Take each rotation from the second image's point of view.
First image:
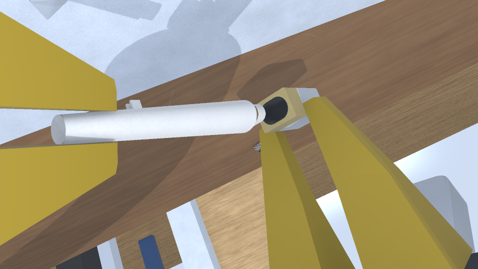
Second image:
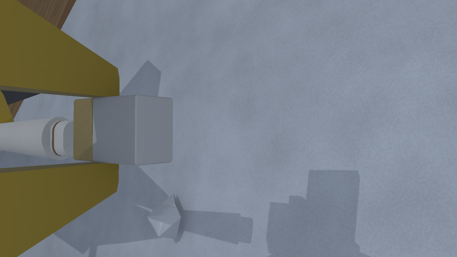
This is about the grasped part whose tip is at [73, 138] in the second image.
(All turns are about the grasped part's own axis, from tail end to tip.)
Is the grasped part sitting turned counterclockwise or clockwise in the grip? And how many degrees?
clockwise, 24°
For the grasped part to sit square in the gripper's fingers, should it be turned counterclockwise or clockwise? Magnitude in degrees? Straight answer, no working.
counterclockwise, 24°
